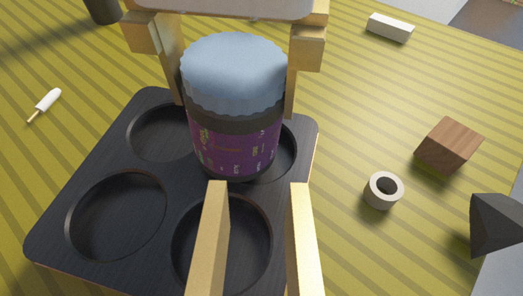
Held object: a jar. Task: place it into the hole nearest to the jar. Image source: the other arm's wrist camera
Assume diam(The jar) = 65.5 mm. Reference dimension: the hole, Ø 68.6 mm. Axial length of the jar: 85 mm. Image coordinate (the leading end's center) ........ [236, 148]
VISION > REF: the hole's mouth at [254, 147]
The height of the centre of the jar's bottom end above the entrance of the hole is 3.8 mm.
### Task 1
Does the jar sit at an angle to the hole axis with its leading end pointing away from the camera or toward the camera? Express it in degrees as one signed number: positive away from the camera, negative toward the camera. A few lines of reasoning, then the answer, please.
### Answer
If it were straight, the jar would be seen about 36° from end-on
It's seen about 36° from end-on
Its top leans 36 - 36 = 0°
Final answer: 0
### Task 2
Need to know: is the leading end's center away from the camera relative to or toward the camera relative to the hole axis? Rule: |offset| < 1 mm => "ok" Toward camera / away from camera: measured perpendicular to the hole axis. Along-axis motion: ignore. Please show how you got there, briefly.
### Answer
Leading end at [236, 148], hole at [254, 147]
Gap along the axis ≈ 3.8 mm
Pushed straight in, it lands at [236, 151]
Its miss has a component of 1.9 px toward the camera
Scale that way ≈ 0.98 px/mm
Offset = 1.9 / 0.98 = 1.9 mm
Final answer: toward
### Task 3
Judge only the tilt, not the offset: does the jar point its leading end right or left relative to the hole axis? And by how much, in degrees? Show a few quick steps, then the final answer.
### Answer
Leading end at [236, 148]
50 mm back along its center line: [235, 105]
If it were straight, that would be at [229, 105]
The difference has a component of 6.8 px right
At about 1.49 px/mm, that's 6.8 / 1.49 = 4.6 mm
Its top leans asin(4.6 / 50) = 5° that way, so its leading end points left
Final answer: left, 5°
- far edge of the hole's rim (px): [249, 117]
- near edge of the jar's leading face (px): [239, 181]
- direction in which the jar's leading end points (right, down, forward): [-0.07, 0.58, 0.81]
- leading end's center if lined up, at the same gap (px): [253, 144]
